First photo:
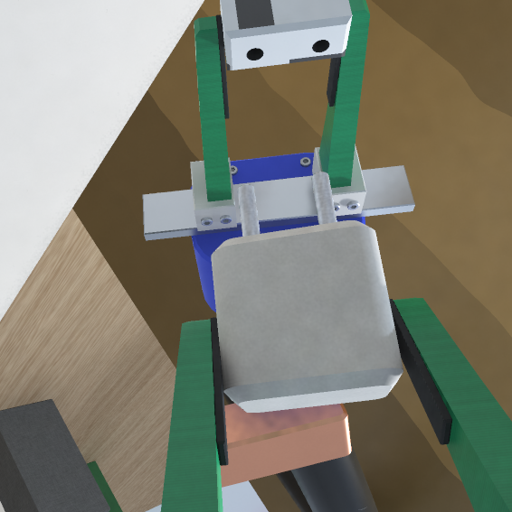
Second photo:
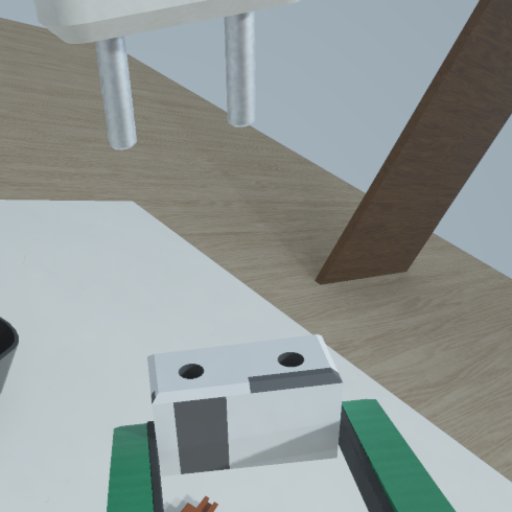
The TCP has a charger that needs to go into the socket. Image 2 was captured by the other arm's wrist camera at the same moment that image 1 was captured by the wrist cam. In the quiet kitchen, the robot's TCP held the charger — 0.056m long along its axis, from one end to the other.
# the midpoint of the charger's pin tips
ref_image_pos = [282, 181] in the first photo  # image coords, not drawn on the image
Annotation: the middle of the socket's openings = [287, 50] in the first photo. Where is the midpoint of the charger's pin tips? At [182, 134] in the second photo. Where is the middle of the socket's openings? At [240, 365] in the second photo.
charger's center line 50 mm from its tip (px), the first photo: [310, 373]
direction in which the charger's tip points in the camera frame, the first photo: [-0.08, -0.93, 0.35]
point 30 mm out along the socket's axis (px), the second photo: [236, 221]
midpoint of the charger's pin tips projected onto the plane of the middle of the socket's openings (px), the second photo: [199, 361]
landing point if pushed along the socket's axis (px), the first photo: [261, 46]
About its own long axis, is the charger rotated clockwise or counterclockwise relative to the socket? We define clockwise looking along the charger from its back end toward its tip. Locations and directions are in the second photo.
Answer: counterclockwise
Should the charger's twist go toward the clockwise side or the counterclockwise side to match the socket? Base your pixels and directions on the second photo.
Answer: clockwise
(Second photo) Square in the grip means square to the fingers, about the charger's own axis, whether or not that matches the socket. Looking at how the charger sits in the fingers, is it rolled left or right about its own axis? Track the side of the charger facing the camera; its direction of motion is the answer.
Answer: right
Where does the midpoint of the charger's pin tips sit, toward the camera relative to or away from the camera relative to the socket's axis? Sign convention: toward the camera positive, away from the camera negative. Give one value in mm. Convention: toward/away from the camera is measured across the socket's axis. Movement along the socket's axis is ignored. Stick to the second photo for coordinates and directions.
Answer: -2
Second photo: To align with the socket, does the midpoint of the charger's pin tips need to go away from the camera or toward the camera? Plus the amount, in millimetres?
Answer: toward, 2 mm
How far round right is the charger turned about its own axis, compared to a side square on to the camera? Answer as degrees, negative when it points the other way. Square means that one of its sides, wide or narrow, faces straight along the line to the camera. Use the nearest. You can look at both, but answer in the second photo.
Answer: 10
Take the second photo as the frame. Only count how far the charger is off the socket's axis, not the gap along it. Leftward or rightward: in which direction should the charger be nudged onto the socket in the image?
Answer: Rightward
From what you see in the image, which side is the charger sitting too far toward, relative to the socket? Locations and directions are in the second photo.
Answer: The left
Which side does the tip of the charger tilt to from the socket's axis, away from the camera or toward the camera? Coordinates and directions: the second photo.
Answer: away
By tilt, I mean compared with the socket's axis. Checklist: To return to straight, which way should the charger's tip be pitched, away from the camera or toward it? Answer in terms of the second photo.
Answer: The tip should be pitched 2° toward the camera.
